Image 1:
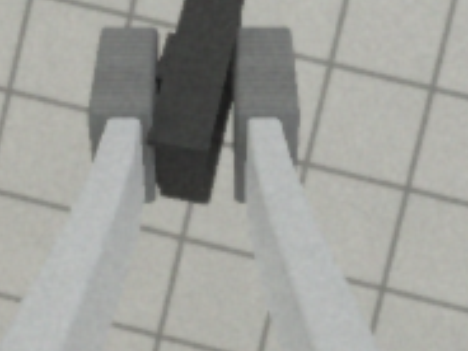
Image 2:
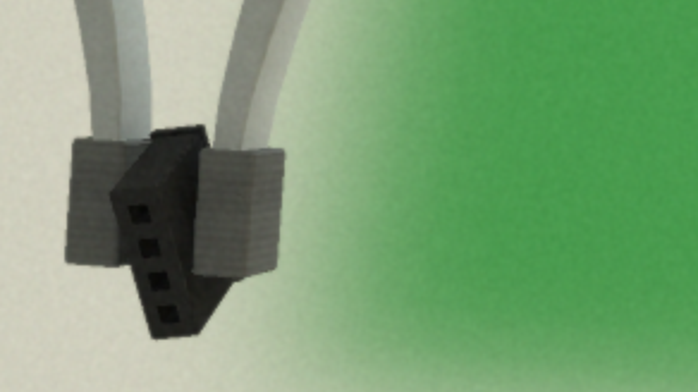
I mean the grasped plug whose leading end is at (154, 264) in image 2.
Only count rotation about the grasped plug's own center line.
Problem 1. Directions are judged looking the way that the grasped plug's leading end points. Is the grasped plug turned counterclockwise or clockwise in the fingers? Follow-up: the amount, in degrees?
12° clockwise

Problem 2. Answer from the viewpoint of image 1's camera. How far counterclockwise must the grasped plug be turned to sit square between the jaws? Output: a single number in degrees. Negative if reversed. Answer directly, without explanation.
12

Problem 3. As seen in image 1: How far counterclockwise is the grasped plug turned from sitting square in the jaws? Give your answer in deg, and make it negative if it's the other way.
-12
